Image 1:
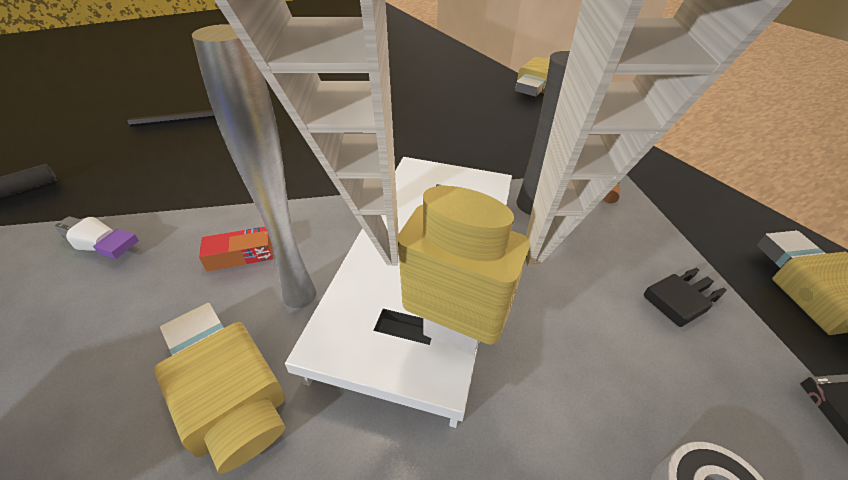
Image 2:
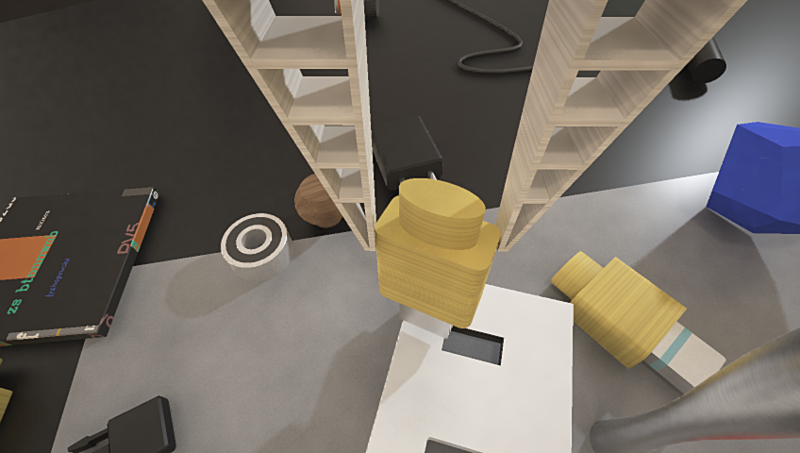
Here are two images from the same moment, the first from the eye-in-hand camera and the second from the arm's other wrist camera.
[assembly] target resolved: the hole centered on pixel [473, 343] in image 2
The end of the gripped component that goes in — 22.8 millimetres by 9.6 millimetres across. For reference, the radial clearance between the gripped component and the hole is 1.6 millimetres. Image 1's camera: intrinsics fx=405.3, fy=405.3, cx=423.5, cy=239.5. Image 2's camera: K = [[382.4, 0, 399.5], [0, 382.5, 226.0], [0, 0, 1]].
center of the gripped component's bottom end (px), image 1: (452, 336)
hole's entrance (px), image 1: (405, 326)
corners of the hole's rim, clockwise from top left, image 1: (382, 308), (436, 321), (429, 345), (373, 330)
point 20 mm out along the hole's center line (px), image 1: (404, 298)
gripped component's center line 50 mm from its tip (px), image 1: (460, 264)
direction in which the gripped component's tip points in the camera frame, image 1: [0.00, 0.66, 0.76]
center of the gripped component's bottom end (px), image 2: (427, 320)
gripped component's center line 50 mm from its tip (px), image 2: (434, 252)
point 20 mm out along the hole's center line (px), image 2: (479, 327)
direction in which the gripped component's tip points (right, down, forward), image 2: [0.00, 0.66, 0.76]
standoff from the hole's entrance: 6 mm
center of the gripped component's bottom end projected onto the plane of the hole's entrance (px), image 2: (426, 325)
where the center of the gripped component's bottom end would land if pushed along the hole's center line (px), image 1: (451, 343)
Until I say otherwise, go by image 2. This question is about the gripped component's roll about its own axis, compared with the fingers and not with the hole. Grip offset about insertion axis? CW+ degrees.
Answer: +25°
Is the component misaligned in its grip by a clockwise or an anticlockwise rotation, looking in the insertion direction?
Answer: Clockwise
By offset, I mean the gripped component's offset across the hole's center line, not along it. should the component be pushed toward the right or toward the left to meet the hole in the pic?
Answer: toward the right
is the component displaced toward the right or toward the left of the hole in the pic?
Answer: toward the left
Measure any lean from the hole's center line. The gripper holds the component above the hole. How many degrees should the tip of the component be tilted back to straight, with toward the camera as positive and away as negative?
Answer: -5°
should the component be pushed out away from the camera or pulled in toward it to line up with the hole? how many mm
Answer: pulled in toward the camera, 3 mm
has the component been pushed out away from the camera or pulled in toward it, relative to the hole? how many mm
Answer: pushed out away from the camera, 3 mm
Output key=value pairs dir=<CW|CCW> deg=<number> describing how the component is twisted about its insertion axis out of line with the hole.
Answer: dir=CW deg=10
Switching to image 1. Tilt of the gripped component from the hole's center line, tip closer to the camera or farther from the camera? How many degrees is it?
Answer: farther, 5°
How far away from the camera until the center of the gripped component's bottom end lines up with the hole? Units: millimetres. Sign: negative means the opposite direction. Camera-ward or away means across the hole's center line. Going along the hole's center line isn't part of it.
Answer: 8
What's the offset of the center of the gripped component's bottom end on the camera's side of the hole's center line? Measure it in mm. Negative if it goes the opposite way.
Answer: 8
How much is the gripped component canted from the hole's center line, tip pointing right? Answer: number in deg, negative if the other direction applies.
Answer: 1
